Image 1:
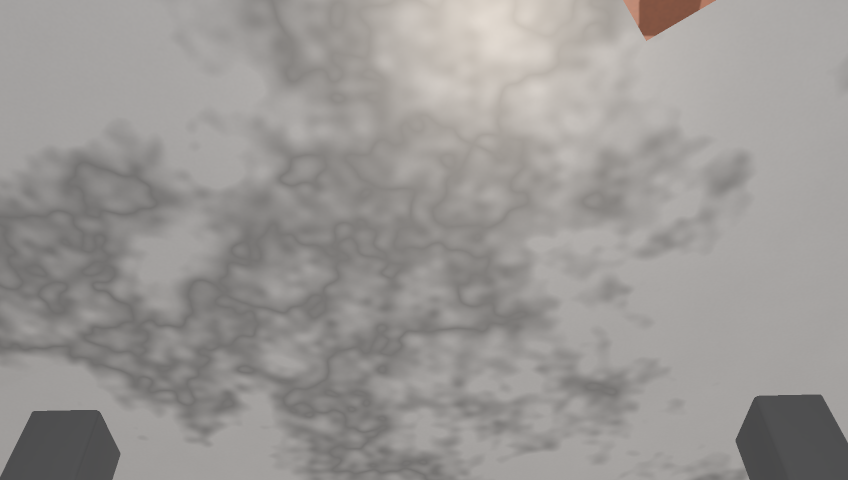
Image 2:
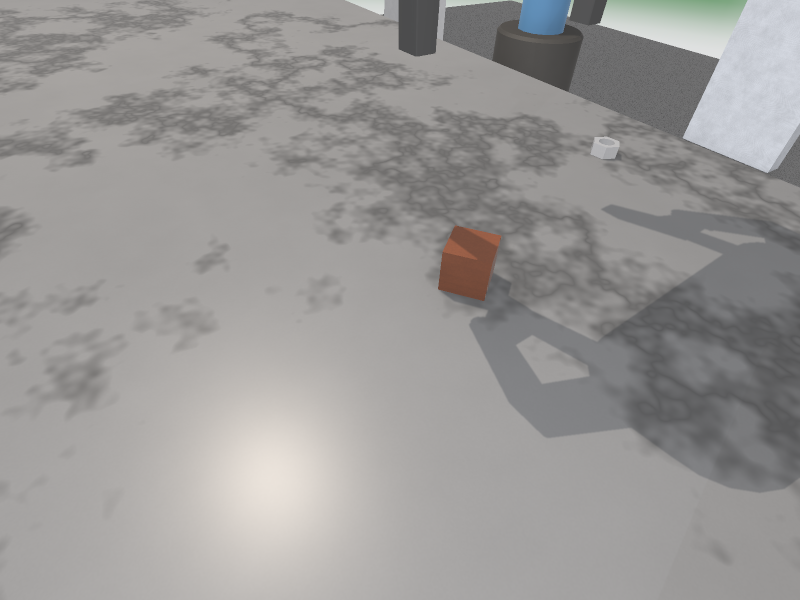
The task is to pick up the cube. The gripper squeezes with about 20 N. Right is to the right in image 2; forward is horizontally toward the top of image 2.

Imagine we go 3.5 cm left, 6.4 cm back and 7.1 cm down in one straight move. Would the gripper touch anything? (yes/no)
no
